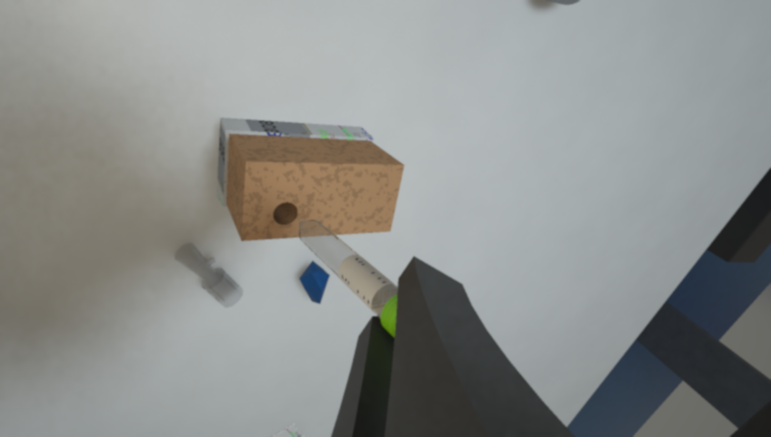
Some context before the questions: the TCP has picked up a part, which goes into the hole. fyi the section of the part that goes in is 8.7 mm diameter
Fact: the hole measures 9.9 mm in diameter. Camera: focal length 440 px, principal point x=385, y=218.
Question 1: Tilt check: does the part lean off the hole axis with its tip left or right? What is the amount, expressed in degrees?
6 deg left
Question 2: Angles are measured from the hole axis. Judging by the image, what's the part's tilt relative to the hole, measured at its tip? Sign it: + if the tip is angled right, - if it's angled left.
-6°
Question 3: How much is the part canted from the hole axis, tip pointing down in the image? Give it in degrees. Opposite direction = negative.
4
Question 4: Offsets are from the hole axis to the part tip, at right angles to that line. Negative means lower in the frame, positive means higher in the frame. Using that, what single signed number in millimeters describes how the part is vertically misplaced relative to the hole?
+6.7 mm
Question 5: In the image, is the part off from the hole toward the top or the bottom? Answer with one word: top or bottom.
top
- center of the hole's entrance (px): x=285, y=213
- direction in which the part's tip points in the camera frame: [-0.54, -0.35, 0.77]
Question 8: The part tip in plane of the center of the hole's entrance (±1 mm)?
no
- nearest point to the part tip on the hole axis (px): x=302, y=240
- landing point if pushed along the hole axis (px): x=284, y=198
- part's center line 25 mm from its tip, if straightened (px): x=326, y=261
